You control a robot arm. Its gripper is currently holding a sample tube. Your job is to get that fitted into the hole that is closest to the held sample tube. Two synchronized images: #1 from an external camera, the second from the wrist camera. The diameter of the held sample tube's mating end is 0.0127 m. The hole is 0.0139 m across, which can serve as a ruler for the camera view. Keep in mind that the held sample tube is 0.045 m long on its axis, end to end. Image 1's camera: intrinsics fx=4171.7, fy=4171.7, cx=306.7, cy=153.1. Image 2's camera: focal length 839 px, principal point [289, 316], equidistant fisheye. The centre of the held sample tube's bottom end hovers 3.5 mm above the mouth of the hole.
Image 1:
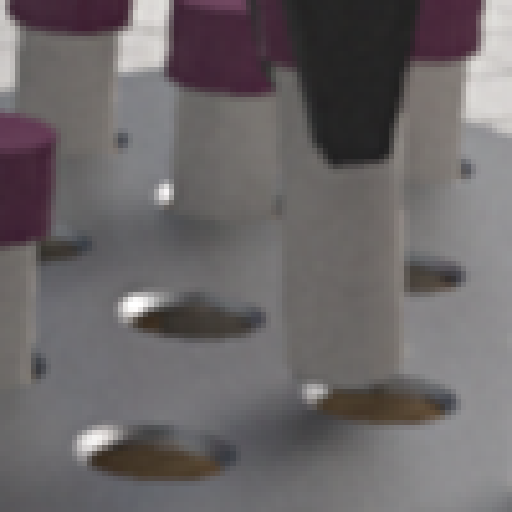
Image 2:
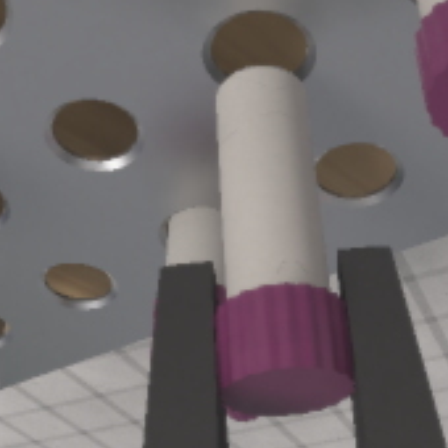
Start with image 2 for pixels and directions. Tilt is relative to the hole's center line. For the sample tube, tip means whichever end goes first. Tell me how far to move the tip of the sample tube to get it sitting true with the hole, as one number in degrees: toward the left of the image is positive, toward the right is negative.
-4°
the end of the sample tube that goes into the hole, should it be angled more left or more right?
right
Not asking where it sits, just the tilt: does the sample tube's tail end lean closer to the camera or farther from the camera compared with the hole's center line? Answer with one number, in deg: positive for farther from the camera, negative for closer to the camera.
6
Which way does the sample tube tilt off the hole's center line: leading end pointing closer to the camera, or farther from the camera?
Closer
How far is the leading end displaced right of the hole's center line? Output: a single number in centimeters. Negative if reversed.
0.01
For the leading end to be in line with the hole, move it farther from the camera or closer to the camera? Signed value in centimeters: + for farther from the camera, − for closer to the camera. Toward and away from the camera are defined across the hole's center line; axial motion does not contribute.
-0.41
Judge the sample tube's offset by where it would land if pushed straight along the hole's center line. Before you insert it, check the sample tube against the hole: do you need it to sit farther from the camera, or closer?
Closer
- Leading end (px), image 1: [345, 367]
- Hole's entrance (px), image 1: [381, 398]
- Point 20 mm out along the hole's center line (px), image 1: [395, 215]
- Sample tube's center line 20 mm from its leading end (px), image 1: [340, 187]
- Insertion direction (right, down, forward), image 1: [-0.07, 0.96, 0.28]
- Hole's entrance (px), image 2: [259, 55]
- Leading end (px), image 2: [260, 92]
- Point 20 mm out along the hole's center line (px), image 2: [259, 157]
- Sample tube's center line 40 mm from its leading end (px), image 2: [283, 350]
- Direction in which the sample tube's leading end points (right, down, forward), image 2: [-0.09, -0.90, 0.44]
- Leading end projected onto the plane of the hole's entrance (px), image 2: [260, 76]
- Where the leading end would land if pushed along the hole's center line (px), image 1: [342, 398]
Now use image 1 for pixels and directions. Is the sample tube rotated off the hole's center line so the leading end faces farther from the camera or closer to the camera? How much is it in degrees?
Farther, 5 degrees
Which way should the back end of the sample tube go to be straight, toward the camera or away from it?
Away from the camera, by 5°.
